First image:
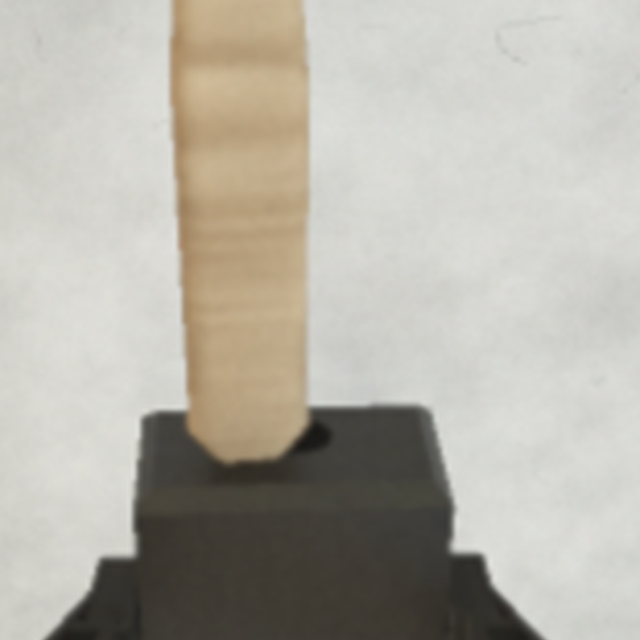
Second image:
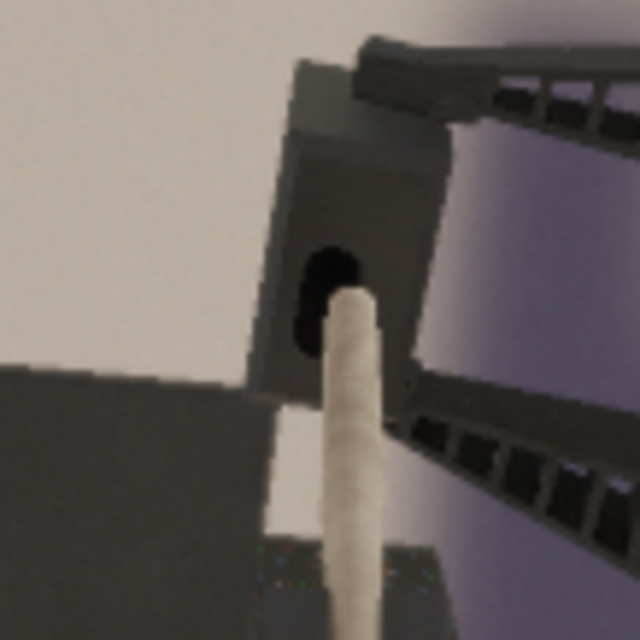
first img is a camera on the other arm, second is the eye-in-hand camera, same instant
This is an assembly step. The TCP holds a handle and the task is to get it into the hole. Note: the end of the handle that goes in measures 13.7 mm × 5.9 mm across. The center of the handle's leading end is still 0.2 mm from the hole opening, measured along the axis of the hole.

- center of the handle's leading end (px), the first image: (248, 450)
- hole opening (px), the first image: (269, 436)
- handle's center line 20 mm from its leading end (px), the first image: (245, 300)
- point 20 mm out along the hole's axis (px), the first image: (267, 286)
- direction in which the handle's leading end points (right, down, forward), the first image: [0.00, 0.82, 0.57]
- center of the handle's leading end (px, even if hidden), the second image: (349, 326)
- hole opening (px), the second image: (327, 303)
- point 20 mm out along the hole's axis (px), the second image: (322, 367)
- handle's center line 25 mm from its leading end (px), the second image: (351, 410)
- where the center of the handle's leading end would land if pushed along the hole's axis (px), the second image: (349, 325)
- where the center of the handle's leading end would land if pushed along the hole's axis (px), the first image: (248, 452)
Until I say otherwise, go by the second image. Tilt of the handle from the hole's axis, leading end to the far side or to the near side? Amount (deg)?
0 degrees
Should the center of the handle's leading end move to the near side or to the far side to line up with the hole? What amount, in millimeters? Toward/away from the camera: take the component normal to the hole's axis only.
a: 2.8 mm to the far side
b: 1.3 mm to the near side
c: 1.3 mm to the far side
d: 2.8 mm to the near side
d
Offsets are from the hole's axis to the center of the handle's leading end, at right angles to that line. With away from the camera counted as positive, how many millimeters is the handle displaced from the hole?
2.8 mm
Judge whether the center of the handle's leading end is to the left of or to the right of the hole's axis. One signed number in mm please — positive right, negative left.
2.9
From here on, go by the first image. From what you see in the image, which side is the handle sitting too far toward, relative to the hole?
The left
